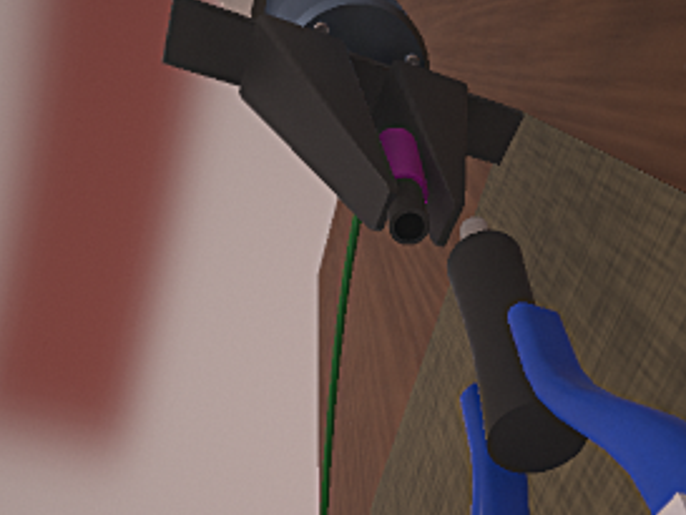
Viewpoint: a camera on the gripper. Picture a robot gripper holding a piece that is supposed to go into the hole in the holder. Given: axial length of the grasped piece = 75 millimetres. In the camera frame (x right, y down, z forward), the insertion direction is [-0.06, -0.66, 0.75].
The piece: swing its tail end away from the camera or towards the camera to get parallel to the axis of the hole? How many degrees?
towards, 1°
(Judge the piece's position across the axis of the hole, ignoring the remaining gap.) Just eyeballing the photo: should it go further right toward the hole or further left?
It should go further left.
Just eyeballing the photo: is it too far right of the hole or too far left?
It's too far right.
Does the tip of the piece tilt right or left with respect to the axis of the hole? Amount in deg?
right, 1°
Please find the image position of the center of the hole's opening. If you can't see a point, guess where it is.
(409,226)
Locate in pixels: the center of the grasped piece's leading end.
(473,229)
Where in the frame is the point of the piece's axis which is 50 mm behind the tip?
(510,350)
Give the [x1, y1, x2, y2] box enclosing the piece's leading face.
[459, 216, 488, 242]
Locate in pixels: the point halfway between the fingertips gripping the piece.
(506,354)
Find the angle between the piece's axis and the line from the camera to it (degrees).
30°
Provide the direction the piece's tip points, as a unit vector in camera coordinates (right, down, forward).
[-0.05, -0.67, 0.74]
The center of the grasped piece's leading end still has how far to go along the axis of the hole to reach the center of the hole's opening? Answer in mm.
3 mm
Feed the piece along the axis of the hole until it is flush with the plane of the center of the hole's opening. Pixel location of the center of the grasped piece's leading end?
(472,224)
